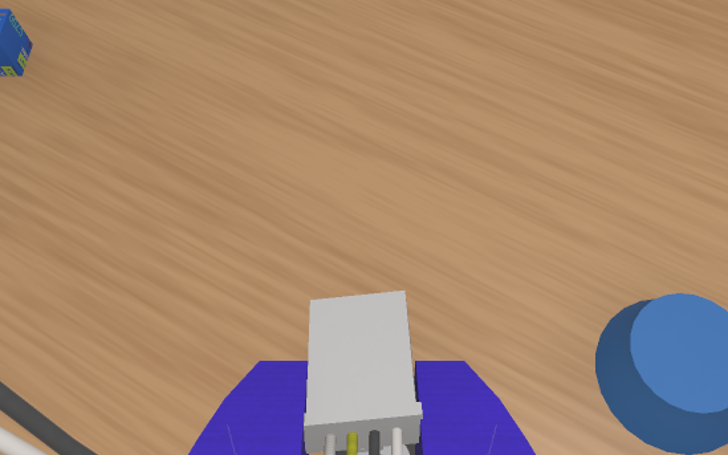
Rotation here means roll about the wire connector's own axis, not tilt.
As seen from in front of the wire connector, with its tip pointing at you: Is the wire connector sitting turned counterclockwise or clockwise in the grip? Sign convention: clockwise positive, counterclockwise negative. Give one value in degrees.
+7

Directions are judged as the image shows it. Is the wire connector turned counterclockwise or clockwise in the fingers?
counterclockwise

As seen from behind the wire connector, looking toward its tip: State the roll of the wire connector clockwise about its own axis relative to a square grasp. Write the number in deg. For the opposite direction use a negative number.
-7

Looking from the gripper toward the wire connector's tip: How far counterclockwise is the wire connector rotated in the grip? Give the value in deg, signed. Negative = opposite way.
+7
